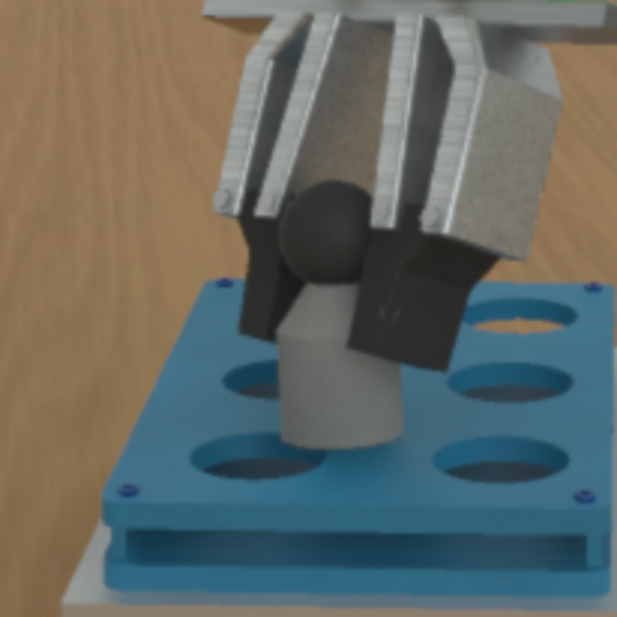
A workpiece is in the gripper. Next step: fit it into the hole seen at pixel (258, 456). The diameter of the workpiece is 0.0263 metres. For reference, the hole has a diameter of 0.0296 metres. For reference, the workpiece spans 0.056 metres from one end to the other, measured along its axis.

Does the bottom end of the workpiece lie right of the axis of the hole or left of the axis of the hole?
Right
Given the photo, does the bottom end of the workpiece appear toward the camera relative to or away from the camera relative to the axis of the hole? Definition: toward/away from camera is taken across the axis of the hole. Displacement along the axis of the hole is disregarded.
Away
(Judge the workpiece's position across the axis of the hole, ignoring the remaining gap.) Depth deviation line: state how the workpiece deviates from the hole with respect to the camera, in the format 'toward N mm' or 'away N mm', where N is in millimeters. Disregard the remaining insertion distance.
away 5.2 mm
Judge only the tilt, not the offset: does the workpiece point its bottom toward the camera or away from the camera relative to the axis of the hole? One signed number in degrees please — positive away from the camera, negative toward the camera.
-8
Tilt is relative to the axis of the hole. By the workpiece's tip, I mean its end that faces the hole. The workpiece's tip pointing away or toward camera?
toward
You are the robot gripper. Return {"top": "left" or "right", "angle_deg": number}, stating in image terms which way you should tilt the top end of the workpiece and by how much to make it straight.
{"top": "right", "angle_deg": 2}
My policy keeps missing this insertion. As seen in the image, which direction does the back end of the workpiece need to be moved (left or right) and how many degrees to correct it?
Right, 2 degrees
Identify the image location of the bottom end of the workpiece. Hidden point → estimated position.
(342, 437)
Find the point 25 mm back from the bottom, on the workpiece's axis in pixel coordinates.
(337, 323)
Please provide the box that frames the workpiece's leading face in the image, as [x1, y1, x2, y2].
[284, 425, 401, 449]
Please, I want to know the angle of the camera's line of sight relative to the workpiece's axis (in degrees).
78°
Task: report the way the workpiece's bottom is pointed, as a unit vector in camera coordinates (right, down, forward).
[0.04, 0.99, 0.10]
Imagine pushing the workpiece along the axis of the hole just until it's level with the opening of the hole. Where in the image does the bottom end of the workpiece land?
(342, 445)
